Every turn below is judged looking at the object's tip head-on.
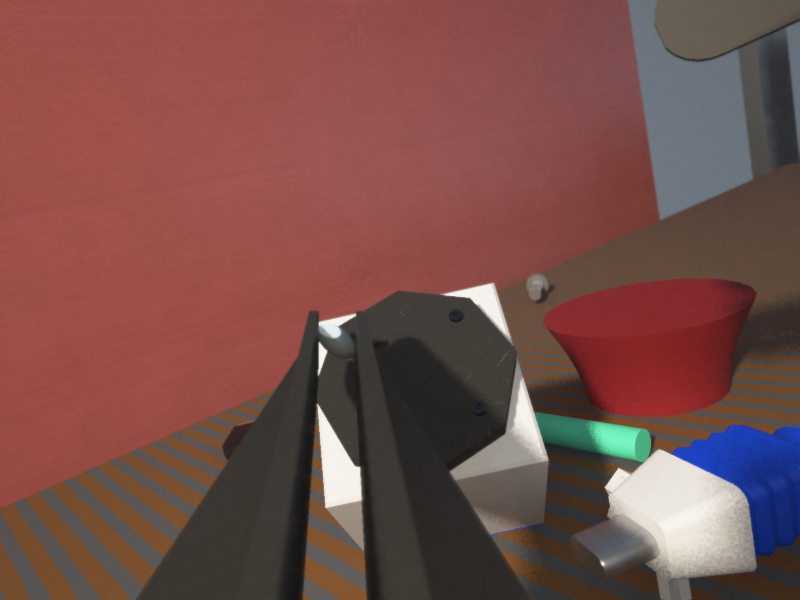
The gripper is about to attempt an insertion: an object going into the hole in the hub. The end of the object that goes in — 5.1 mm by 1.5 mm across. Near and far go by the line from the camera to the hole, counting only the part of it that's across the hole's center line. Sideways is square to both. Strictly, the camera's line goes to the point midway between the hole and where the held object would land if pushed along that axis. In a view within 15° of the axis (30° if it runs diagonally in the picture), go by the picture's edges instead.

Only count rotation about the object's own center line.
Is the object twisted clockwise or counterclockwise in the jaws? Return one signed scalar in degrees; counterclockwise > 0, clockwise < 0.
21.2
